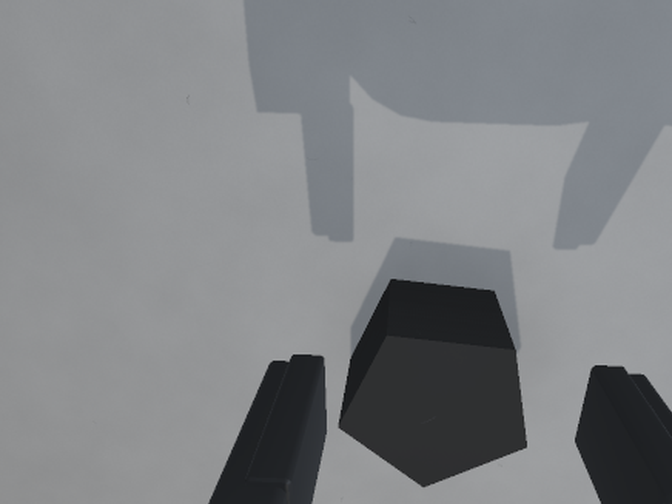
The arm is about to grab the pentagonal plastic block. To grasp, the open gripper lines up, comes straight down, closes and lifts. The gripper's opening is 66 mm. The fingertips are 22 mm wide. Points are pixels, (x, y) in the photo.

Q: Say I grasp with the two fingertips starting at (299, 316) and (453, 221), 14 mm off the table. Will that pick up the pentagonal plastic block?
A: No
